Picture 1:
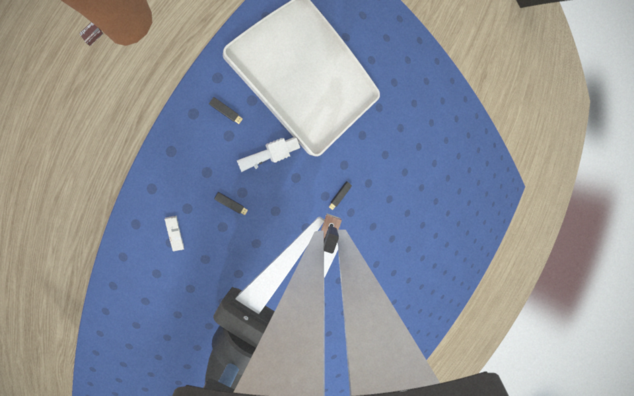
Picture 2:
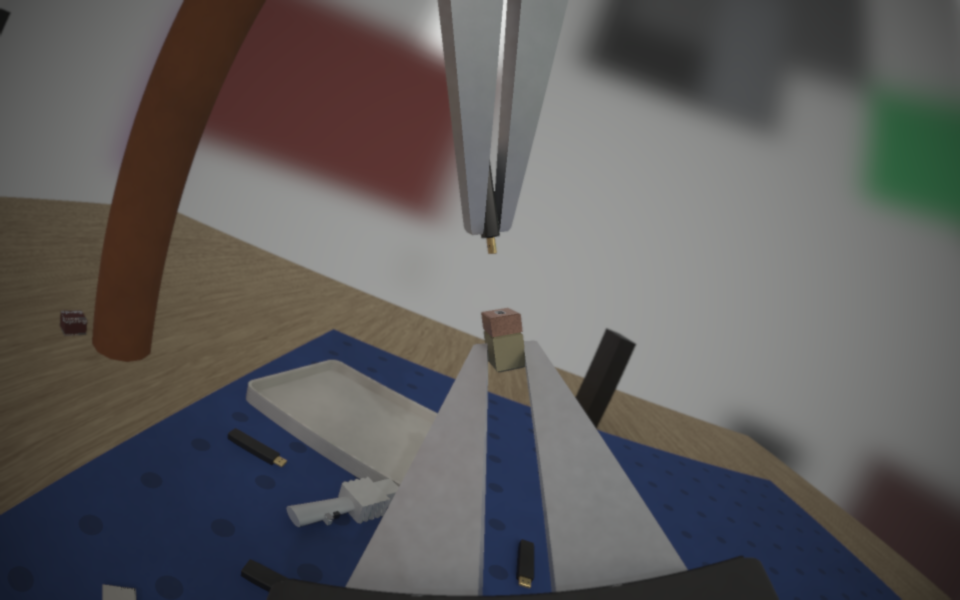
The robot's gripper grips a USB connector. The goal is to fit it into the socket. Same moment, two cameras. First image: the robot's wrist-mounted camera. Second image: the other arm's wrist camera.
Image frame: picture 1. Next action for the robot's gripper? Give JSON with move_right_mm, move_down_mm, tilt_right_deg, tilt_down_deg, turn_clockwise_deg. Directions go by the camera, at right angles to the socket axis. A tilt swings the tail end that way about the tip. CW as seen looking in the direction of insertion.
{"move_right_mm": 0.1, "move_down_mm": 0.0, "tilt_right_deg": 0, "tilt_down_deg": 0, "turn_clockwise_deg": 0}
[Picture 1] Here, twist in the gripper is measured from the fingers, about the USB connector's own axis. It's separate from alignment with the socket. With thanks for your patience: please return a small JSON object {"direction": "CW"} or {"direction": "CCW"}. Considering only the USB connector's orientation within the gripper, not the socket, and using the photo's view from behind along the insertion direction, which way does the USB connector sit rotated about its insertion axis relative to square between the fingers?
{"direction": "CW"}
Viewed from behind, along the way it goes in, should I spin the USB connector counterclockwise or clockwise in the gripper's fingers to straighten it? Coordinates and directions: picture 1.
counterclockwise
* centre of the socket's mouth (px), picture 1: (330, 228)
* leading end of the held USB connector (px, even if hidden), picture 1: (330, 232)
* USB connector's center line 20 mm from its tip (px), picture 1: (330, 236)
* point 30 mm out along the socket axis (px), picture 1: (330, 233)
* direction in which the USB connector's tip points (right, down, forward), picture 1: [0.04, 0.00, 1.00]
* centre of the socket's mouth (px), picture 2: (499, 312)
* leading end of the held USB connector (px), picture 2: (492, 253)
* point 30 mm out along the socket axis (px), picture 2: (491, 243)
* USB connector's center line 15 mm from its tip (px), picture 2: (488, 218)
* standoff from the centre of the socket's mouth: 26 mm
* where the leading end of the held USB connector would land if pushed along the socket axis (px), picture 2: (499, 312)
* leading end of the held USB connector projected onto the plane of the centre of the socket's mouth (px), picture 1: (330, 228)
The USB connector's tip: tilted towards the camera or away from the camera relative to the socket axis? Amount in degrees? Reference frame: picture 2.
0 degrees
